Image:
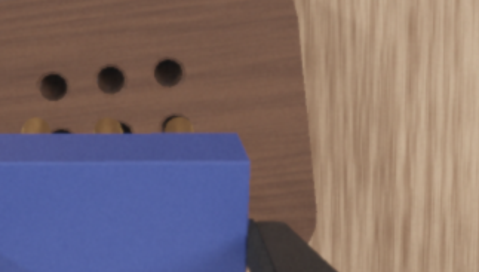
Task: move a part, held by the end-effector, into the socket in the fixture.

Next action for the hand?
Tilt the part's tail end 2.3 degrees left, pivoting on its leading end. Twist it 7.7 degrees counterclockwise, as seen from its tail end. Then slide it straight in.
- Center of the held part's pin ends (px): (107, 164)
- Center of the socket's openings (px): (114, 109)
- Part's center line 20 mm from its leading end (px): (107, 211)
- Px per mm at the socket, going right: 4.8
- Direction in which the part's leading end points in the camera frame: [0.00, -0.20, 0.98]
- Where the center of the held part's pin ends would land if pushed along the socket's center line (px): (114, 110)
